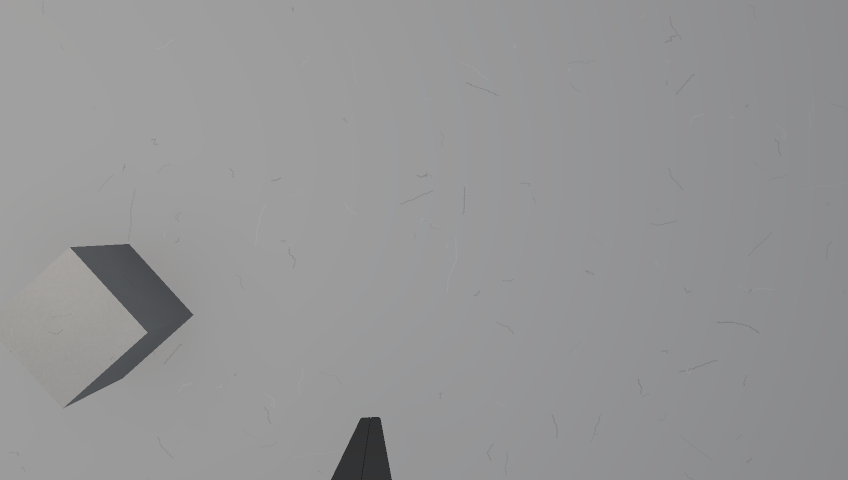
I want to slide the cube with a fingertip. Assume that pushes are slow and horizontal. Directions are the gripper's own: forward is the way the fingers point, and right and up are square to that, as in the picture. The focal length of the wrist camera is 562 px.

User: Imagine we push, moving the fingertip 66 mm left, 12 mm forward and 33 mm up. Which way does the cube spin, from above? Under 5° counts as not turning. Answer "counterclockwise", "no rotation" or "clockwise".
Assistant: counterclockwise

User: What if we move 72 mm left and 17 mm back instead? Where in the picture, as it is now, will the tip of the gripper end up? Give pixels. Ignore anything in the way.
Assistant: (92, 473)

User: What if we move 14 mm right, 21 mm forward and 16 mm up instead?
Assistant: (418, 340)
